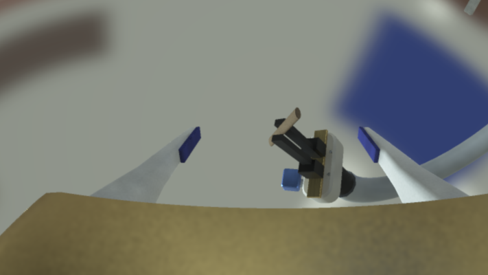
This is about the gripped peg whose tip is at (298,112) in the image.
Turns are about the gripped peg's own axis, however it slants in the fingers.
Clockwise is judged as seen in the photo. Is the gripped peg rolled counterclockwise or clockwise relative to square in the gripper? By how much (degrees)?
17° counterclockwise

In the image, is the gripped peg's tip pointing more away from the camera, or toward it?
Toward

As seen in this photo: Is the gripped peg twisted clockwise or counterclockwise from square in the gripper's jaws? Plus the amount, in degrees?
17° counterclockwise
